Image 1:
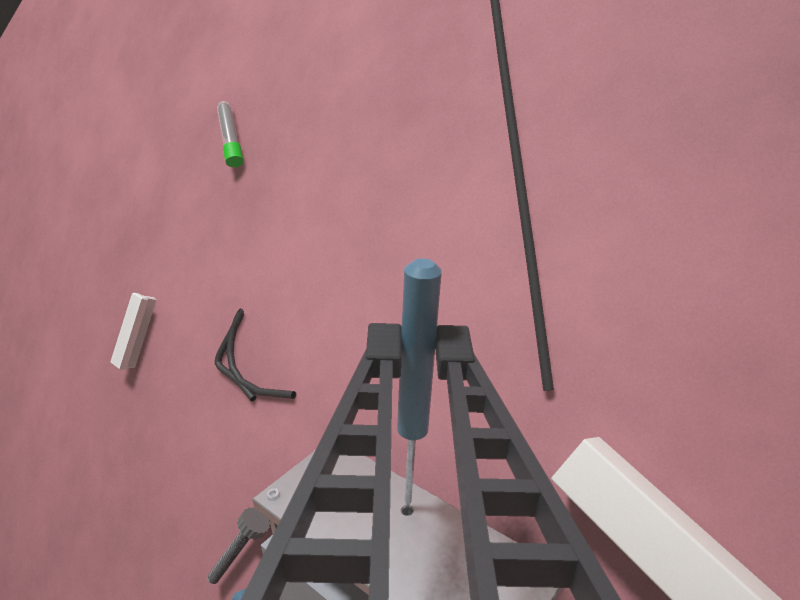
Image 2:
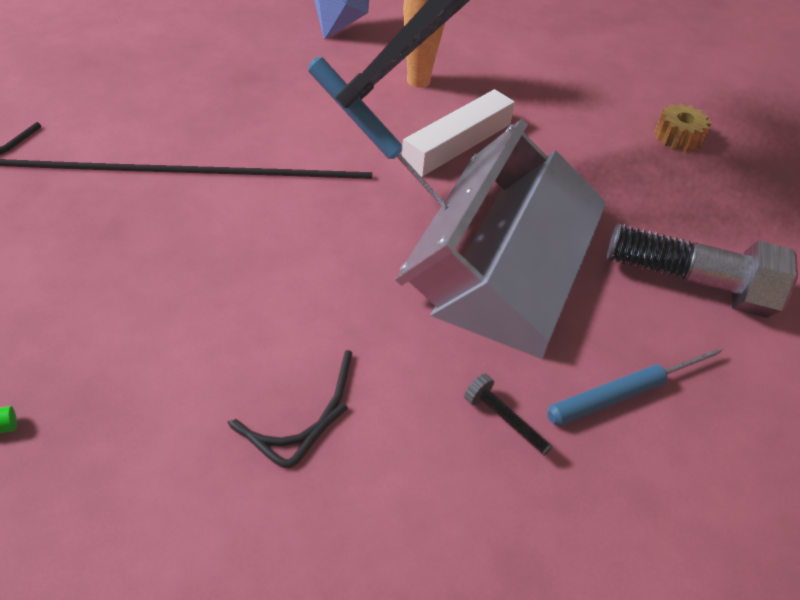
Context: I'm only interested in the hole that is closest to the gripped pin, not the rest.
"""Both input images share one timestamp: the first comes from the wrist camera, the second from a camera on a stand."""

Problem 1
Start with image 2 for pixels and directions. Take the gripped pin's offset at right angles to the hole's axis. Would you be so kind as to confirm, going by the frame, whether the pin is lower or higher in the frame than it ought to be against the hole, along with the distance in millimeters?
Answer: Lower, 0.9 mm
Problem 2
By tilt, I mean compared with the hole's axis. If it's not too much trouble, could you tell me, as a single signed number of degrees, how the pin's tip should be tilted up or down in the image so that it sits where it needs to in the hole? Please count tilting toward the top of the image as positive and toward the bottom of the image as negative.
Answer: +4°
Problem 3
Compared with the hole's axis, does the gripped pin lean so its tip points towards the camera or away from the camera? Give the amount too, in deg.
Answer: Towards, 6 degrees
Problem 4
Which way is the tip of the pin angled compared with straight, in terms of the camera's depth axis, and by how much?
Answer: Toward the camera, 6°
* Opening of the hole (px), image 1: (407, 510)
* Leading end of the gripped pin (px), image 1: (407, 507)
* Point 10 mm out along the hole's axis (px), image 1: (405, 489)
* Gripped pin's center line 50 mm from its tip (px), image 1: (414, 397)
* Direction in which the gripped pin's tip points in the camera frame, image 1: [-0.04, 0.86, 0.51]
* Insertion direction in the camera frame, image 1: [0.07, 0.89, 0.46]
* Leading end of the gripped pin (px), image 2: (446, 207)
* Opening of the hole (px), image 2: (447, 206)
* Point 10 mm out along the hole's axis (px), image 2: (433, 193)
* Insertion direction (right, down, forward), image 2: [0.72, 0.65, 0.23]
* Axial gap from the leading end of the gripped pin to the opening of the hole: 0.2 mm
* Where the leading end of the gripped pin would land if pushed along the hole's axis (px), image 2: (446, 208)
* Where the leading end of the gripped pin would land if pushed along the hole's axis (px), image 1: (407, 508)
